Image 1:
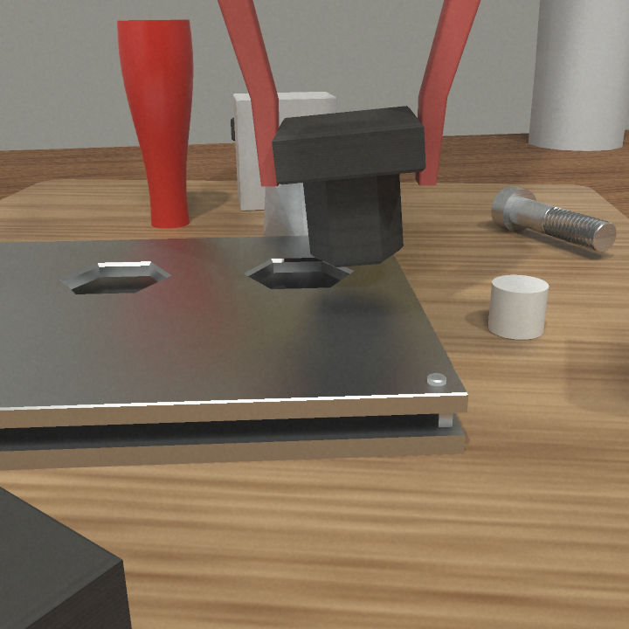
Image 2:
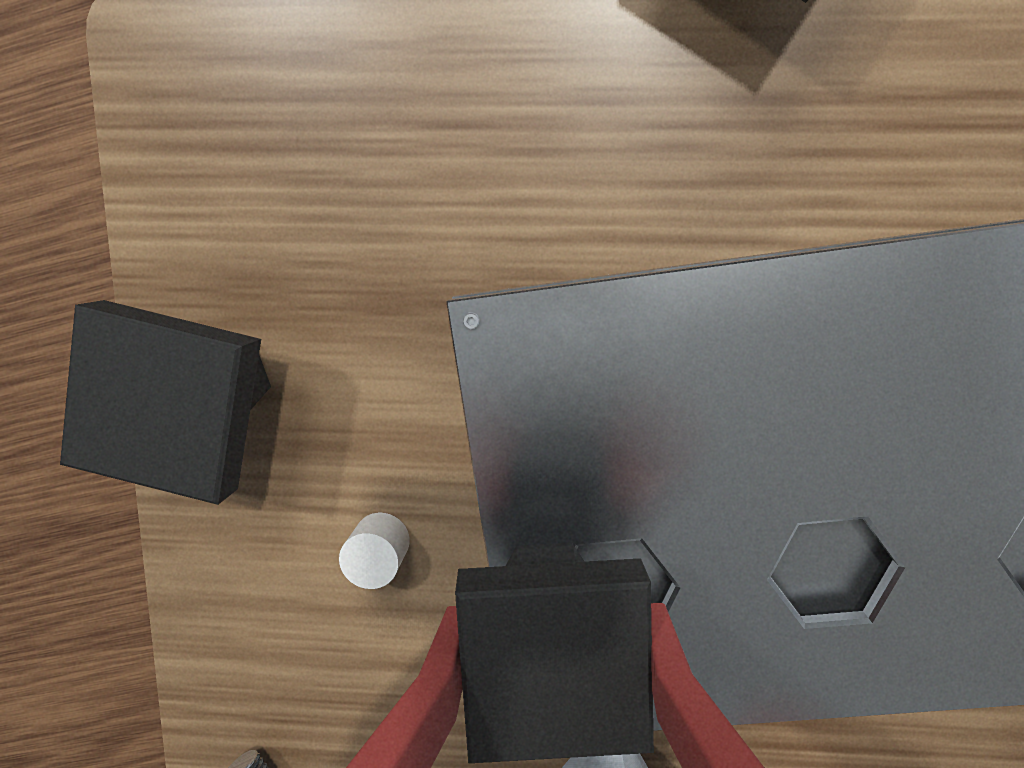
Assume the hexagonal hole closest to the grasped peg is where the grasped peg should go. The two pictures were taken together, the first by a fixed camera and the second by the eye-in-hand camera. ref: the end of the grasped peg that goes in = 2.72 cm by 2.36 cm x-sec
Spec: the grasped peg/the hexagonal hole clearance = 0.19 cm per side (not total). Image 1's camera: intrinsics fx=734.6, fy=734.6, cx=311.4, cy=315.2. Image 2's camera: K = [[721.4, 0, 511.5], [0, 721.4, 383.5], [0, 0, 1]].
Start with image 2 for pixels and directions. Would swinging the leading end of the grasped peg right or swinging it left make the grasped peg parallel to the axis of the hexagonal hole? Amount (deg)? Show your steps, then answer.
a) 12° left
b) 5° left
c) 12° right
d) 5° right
Leading end at (545, 585)
30 mm back along its center line: (554, 653)
If it were straight, that would be at (541, 655)
The difference has a component of 12.8 px right
At about 4.77 px/mm, that's 12.8 / 4.77 = 2.7 mm
Its back end leans asin(2.7 / 30) = 5° that way, so its leading end points left
So: d
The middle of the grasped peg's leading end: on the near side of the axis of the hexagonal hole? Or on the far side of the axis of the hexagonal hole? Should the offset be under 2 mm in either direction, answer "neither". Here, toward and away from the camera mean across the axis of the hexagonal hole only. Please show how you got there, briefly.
Image 2: leading end at (545, 585), hexagonal hole at (615, 593)
Image 1: leading end at (357, 254), hexagonal hole at (299, 272)
Let g be the gap along the axis, d the offset away from image 2's camera, and s the offset to the right in image 2
s ≈ -17.5 mm
In image 2 it looks -3.4 mm out along the axis: 0.48 g + 0.87 d + 0.08 s = -3.4
In image 1 it looks 5.0 mm out along the axis: 0.95 g + 0.32 d + 0.02 s = 5.0
Solving: g = 7.9 mm, d = -6.6 mm
So: near side
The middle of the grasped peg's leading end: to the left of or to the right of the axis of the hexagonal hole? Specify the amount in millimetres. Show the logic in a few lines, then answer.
Leading end at (545, 585), hexagonal hole at (615, 593)
Gap along the axis ≈ 7.8 mm
Pushed straight in, it lands at (546, 571)
Its miss has a component of 67.3 px left
Scale that way ≈ 3.85 px/mm
Offset = 67.3 / 3.85 = 17.5 mm
So: 17.5 mm left
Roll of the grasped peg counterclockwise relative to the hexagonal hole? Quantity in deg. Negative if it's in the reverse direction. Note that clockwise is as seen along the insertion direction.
-5
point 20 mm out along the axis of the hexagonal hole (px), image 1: (297, 208)
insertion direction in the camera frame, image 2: [0.08, -0.21, 0.97]
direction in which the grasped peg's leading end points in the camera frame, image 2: [-0.01, -0.20, 0.98]
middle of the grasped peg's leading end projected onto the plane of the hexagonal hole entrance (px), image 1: (356, 279)
